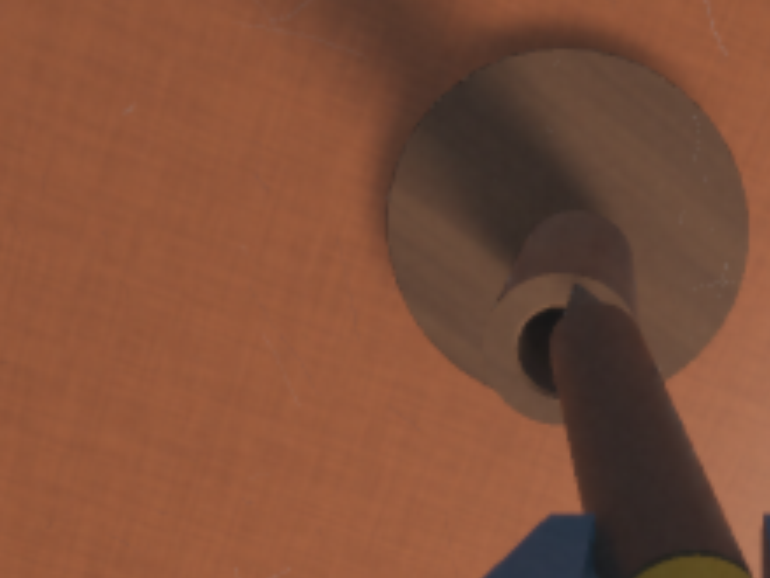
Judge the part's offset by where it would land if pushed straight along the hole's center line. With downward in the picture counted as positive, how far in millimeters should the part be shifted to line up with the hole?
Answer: +11.3 mm
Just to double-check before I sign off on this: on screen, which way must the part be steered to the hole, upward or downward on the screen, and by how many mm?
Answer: Downward, 11.3 mm
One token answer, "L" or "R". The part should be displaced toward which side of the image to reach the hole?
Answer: L
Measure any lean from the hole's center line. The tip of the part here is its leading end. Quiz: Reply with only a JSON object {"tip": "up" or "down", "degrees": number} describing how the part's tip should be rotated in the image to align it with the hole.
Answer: {"tip": "down", "degrees": 5}
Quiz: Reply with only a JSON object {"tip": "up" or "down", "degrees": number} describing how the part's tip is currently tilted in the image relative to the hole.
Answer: {"tip": "up", "degrees": 5}
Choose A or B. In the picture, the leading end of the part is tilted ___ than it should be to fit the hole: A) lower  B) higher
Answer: B
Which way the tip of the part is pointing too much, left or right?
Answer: It points too much to the left.
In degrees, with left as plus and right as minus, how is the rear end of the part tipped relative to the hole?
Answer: -8°
